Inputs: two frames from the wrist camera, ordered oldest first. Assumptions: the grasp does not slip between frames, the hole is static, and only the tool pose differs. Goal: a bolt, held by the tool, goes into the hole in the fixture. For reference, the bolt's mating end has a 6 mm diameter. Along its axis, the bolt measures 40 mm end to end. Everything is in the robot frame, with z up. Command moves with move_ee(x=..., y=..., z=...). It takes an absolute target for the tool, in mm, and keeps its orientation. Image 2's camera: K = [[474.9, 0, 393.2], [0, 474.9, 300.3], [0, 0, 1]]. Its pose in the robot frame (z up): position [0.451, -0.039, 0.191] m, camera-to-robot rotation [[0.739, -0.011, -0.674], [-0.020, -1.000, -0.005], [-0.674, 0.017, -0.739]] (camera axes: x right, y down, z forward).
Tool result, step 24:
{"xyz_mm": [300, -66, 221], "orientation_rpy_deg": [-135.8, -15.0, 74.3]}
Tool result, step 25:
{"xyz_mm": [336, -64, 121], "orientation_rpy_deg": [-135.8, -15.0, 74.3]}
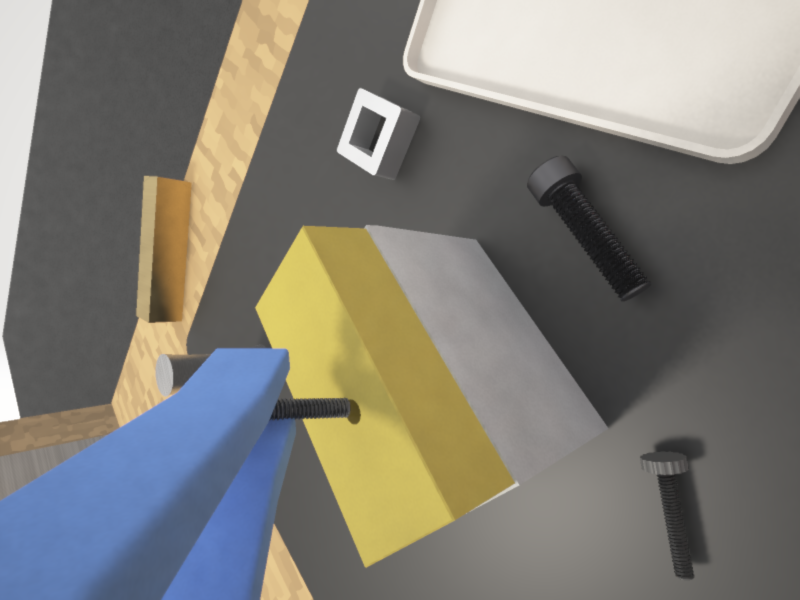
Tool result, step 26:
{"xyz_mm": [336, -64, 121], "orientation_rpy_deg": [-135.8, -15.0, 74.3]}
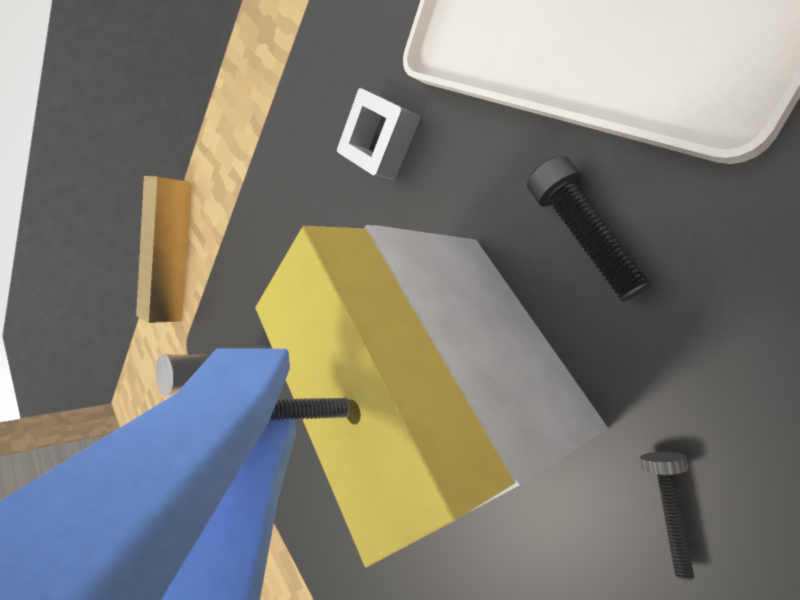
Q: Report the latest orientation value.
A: [-135.8, -15.0, 74.3]
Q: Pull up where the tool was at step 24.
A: [300, -66, 221]
